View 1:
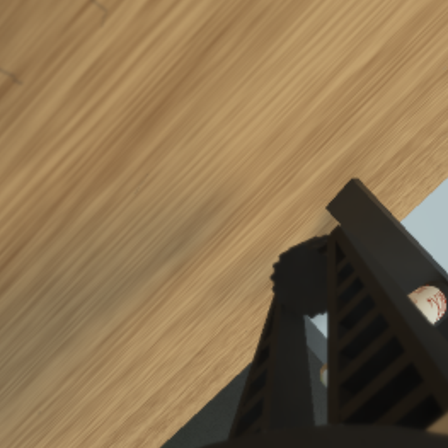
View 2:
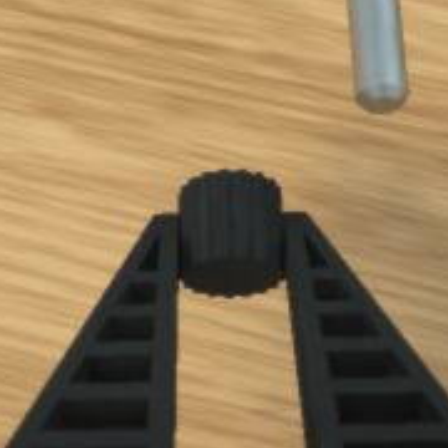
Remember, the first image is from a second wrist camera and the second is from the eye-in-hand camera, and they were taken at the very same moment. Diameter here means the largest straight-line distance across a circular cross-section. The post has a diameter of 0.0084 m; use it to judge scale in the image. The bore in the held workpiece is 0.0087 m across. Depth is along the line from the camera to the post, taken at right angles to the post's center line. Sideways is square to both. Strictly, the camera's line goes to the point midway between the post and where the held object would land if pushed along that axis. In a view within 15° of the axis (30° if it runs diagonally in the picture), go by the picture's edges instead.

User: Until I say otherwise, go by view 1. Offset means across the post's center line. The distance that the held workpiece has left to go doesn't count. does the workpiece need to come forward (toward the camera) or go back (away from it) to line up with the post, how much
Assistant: back, 18 mm
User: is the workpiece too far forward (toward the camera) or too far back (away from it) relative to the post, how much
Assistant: too far forward, 18 mm
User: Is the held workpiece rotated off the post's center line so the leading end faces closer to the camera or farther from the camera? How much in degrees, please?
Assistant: 1 deg farther
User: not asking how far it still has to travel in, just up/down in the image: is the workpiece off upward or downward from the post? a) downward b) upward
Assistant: b
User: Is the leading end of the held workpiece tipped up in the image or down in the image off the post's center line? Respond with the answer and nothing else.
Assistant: up
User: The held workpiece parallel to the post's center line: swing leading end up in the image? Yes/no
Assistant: no
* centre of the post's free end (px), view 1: [331, 377]
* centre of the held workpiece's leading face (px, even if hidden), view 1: [327, 268]
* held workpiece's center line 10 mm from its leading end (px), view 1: [313, 277]
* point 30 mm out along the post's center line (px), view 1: [280, 417]
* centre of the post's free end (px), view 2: [382, 106]
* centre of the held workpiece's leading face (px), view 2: [230, 193]
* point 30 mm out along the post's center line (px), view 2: [399, 291]
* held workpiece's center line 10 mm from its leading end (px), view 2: [231, 246]
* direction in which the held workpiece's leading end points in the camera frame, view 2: [-0.02, -0.91, 0.42]
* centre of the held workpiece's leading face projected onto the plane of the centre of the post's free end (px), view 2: [229, 167]
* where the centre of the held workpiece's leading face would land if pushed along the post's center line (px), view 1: [335, 265]
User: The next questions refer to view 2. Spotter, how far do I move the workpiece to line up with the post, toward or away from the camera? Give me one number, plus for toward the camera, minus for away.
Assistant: +18 mm
